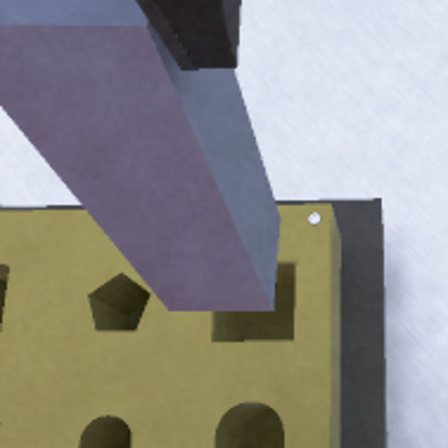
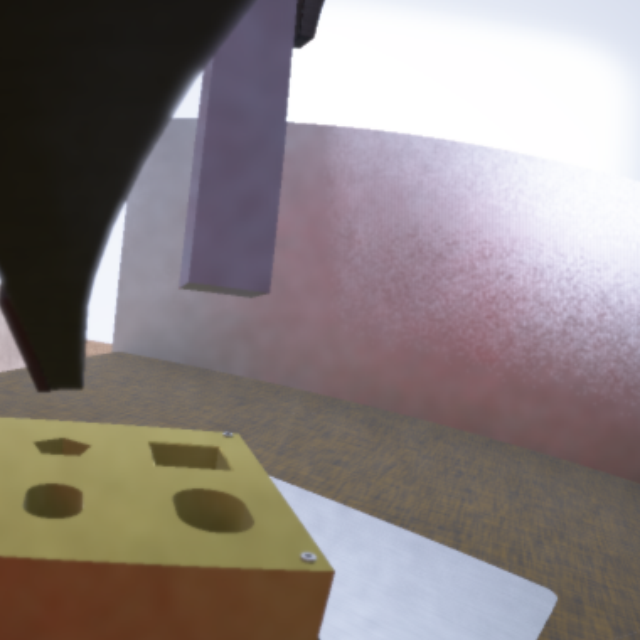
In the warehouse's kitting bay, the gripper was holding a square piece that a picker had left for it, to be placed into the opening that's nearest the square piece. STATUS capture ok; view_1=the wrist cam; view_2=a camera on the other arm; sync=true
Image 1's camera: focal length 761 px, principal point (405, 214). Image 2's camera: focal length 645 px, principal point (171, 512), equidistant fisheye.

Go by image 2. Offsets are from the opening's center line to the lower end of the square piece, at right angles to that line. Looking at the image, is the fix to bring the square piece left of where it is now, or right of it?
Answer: The fix is to bring it left.
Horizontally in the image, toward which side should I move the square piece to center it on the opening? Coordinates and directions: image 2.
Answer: The left.
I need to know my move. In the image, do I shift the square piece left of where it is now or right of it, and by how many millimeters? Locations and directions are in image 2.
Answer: Left of it, 4.0 mm
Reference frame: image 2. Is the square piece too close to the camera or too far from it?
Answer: Too close
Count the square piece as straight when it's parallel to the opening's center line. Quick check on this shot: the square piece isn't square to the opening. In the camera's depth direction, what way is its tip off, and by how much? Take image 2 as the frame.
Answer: Toward the camera, 8.1°
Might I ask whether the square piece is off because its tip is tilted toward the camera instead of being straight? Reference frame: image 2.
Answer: Yes
